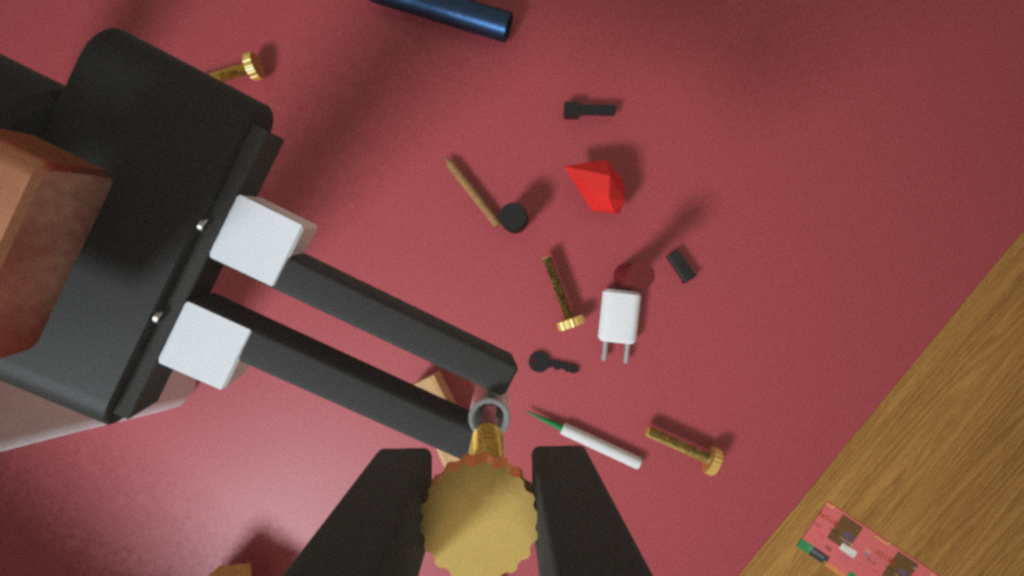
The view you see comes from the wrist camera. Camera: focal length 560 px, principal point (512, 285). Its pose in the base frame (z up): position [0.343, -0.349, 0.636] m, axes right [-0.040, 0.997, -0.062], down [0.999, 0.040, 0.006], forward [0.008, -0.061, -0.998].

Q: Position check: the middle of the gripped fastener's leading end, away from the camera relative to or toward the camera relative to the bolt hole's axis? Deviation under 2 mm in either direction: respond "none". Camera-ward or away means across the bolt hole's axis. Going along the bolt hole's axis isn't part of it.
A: none
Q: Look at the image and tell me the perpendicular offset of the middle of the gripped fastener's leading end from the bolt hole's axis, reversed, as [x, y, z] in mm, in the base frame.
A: [0.2, -0.1, 0.0]
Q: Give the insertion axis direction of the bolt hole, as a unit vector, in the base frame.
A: [-0.05, -0.08, -1.00]
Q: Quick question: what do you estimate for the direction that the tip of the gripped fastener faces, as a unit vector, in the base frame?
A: [0.02, -0.08, -1.00]
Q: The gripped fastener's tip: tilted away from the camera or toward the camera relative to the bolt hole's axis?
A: away
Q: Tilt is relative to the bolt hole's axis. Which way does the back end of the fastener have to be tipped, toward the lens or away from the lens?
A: Away from the lens
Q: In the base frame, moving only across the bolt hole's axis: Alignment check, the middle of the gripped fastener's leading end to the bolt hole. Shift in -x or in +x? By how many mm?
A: 0 mm
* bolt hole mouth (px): (489, 418)
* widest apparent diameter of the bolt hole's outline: 30 px
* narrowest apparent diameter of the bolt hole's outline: 29 px
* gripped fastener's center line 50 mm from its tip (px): (481, 496)
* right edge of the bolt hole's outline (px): (504, 420)
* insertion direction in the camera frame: [-0.01, -0.06, 1.00]
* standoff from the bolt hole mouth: 21 mm
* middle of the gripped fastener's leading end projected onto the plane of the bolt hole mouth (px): (489, 417)
